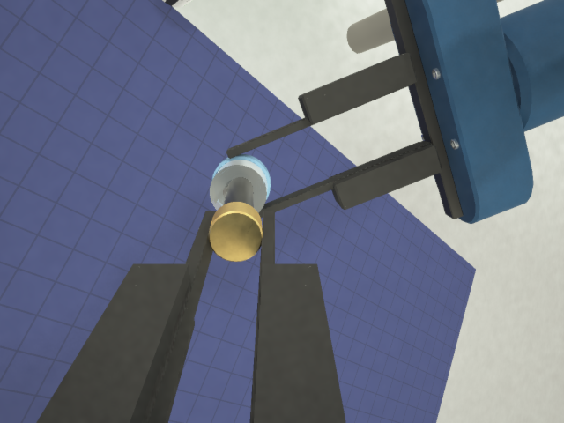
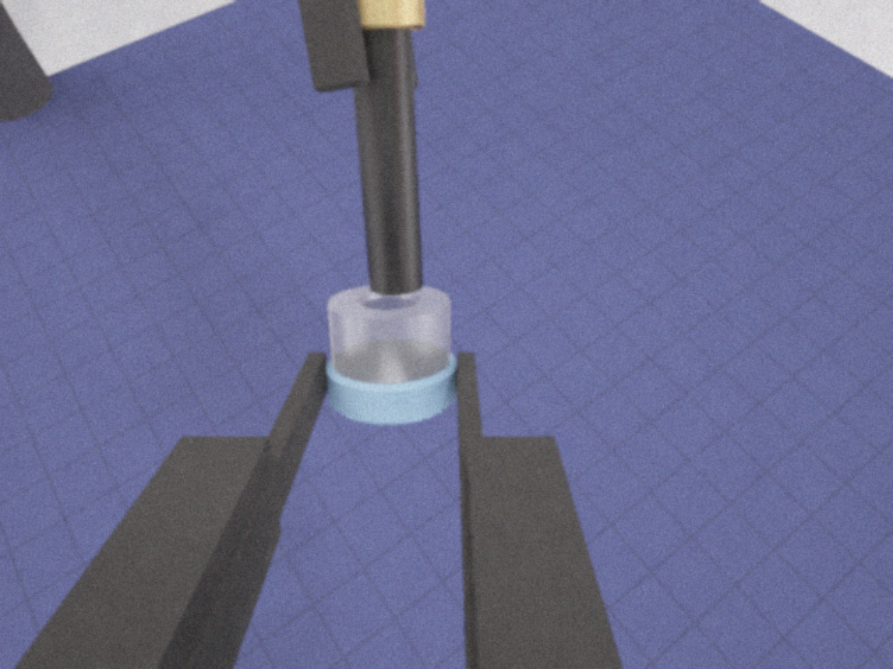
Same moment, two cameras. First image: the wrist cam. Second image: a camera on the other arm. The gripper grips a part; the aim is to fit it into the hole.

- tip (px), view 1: (240, 189)
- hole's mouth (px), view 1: (238, 193)
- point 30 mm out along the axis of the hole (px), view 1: (231, 211)
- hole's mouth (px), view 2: (389, 300)
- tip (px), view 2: (396, 286)
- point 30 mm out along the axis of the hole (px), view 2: (383, 162)
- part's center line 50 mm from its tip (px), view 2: (380, 34)
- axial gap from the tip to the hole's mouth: 3.8 mm
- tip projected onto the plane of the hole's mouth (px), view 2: (397, 302)
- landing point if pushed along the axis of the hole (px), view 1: (241, 187)
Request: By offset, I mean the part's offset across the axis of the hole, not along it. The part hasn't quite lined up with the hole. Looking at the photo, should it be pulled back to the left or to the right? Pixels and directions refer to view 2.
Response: It should be pulled back to the left.
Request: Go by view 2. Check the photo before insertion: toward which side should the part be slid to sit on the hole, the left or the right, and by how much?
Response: The left, 1.7 mm
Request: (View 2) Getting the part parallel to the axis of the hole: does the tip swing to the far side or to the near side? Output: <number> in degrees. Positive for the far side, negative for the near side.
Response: -3
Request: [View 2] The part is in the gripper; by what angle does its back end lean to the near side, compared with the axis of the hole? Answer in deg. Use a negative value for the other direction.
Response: +3
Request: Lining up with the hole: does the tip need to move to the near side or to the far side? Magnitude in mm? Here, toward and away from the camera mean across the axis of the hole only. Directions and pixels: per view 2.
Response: far side, 2.4 mm
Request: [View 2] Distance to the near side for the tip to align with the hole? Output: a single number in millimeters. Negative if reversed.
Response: -2.4
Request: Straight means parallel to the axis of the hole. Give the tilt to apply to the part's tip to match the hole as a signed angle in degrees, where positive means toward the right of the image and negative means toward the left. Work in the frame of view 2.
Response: -2°
